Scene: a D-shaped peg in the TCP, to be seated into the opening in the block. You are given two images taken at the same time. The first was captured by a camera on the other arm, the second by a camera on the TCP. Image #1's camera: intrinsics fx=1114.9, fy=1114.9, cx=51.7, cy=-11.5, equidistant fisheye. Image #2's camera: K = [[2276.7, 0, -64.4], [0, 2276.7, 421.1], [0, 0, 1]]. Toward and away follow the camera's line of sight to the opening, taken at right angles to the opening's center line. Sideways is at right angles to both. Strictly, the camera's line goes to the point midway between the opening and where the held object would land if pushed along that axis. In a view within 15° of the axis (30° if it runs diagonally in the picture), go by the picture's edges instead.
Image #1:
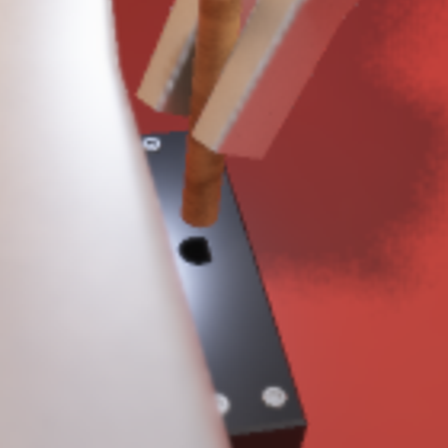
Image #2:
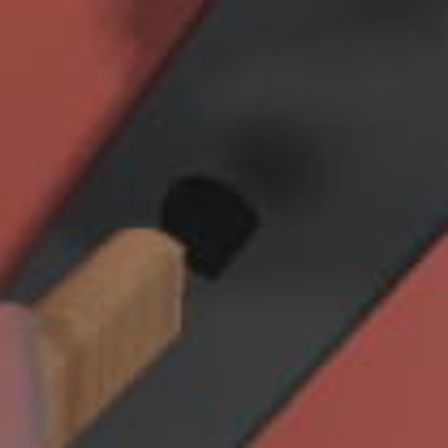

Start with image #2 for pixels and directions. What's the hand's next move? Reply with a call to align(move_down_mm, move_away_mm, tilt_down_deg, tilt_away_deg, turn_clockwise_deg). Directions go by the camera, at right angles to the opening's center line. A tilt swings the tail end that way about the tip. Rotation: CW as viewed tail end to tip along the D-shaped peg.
align(0.2, 1.2, 0, 0, 30)
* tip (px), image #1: [199, 214]
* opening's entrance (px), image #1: [197, 250]
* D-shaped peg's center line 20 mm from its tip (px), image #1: [207, 135]
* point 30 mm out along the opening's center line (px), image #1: [210, 133]
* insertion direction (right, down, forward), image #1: [0.01, 0.83, 0.55]
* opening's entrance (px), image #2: [208, 231]
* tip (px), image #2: [151, 281]
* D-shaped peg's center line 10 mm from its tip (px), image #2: [68, 361]
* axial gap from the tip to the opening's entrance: 8.6 mm
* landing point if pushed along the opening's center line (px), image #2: [217, 218]
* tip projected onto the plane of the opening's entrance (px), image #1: [196, 245]
